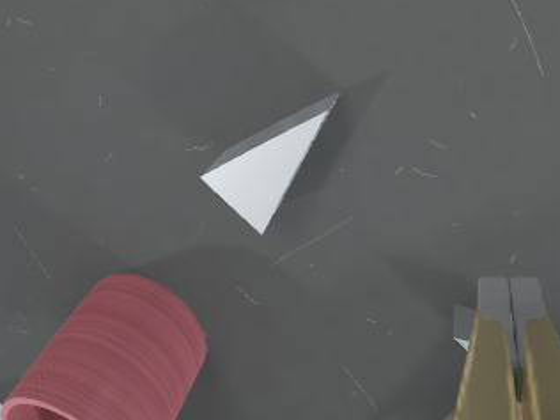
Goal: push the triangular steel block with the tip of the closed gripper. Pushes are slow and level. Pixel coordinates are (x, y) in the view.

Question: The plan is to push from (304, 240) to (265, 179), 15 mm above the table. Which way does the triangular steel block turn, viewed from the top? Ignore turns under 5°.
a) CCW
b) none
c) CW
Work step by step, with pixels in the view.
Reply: In the view, it goes mostly up.
The center of mass is at (270, 162).
The push's line passes left of the center of mass.
Pushing up, left of the center of mass, turns it clockwise.
Answer: c
